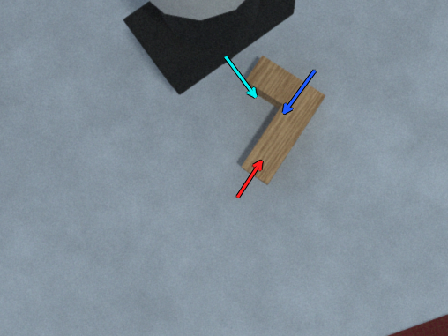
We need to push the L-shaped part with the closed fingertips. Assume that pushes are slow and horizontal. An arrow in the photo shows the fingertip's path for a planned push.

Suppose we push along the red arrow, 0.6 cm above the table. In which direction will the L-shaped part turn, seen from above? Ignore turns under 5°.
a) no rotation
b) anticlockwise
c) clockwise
a
